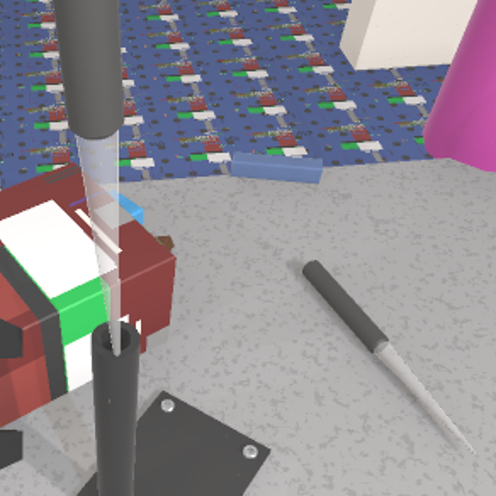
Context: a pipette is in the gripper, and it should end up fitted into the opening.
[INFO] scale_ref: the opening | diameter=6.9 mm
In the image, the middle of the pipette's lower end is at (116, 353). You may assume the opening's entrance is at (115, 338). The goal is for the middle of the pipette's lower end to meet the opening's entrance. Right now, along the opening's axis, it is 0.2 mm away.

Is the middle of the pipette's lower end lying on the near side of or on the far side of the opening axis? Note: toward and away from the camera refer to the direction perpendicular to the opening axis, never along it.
Near side

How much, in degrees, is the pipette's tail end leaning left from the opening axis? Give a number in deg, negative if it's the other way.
3.3

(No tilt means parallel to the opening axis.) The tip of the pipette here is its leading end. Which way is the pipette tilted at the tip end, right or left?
Right

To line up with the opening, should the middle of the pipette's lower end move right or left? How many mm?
Left, 0.2 mm

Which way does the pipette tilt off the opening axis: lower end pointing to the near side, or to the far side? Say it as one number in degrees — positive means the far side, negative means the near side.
-0.3
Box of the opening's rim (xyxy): [99, 326, 131, 351]
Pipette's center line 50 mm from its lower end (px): (97, 134)
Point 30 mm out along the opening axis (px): (115, 227)
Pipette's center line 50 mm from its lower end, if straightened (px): (116, 135)
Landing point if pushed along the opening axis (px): (116, 354)
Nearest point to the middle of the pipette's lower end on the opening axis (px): (115, 338)
